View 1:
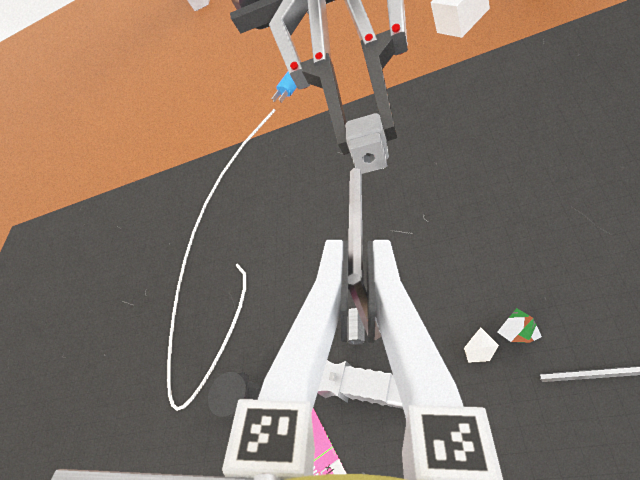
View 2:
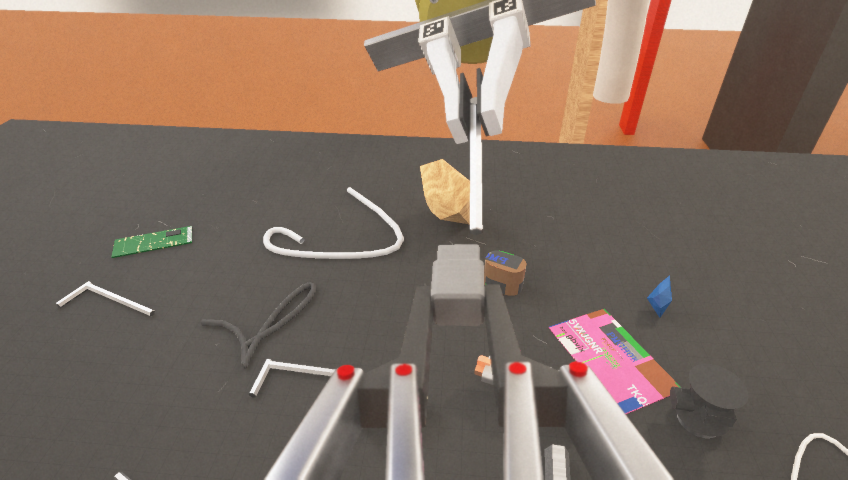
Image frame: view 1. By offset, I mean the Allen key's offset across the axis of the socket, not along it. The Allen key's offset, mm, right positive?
-6.9 mm
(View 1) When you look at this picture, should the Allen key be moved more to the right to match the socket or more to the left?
right
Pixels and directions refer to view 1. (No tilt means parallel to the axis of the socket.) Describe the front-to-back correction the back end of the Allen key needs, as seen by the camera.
Leaning away from the camera
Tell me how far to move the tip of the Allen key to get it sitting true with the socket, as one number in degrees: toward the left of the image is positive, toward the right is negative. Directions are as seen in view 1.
2°
